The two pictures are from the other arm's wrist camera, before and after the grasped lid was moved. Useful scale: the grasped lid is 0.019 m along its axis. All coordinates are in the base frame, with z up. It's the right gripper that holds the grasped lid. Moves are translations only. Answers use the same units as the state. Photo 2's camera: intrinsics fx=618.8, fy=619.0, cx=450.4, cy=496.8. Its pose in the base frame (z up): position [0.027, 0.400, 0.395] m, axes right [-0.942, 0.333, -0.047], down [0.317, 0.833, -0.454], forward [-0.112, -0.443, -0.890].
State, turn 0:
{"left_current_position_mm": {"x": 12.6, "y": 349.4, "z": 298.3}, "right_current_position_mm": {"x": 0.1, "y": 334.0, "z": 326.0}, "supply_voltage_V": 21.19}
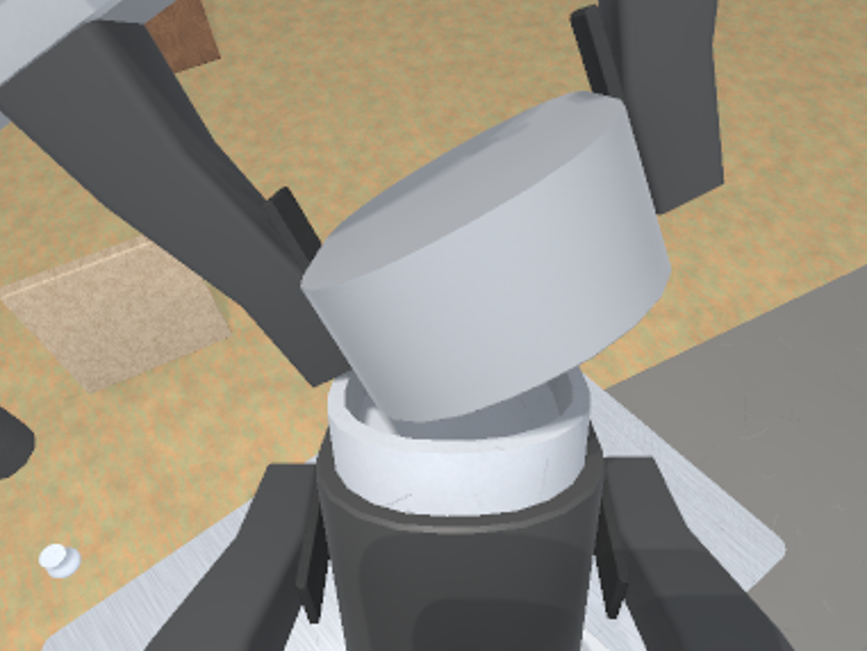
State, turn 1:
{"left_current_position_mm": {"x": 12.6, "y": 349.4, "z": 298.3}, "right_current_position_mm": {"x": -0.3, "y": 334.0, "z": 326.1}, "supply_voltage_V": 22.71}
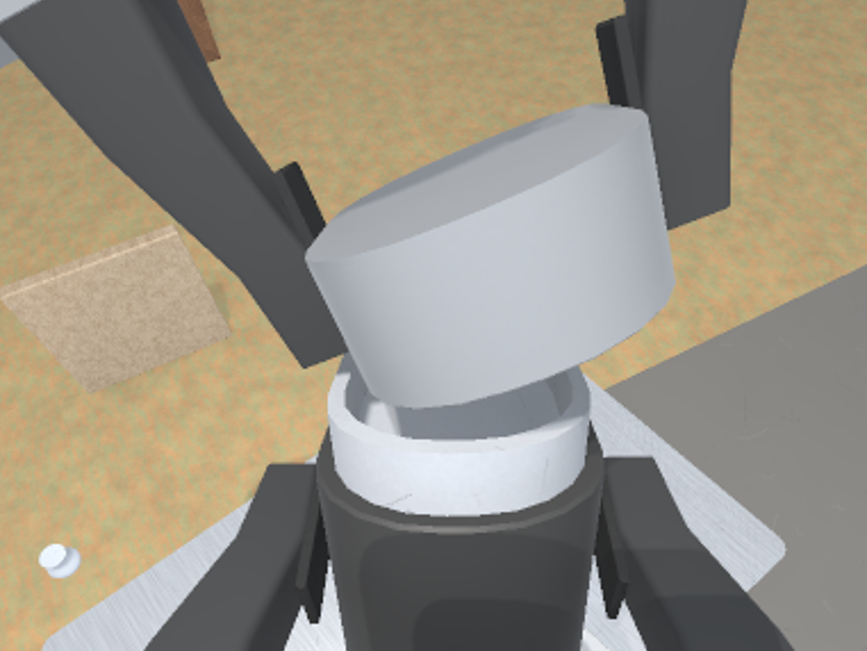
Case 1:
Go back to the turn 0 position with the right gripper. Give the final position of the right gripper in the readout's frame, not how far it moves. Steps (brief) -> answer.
Now at {"x": -0.3, "y": 334.0, "z": 326.1}
Move by {"x": 0.4, "y": 0.0, "z": -0.1}
x: -0.3 + 0.4 = 0.1
y: 334.0 + 0.0 = 334.0
z: 326.1 - 0.1 = 326.0
Answer: {"x": 0.1, "y": 334.0, "z": 326.0}
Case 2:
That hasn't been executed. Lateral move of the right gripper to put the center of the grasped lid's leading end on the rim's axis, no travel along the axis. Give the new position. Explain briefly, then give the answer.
Now at {"x": -0.3, "y": 334.0, "z": 326.1}
Move by {"x": 7.0, "y": -2.9, "z": -0.1}
x: -0.3 + 7.0 = 6.7
y: 334.0 - 2.9 = 331.1
z: 326.1 - 0.1 = 326.0
Answer: {"x": 6.7, "y": 331.1, "z": 326.0}
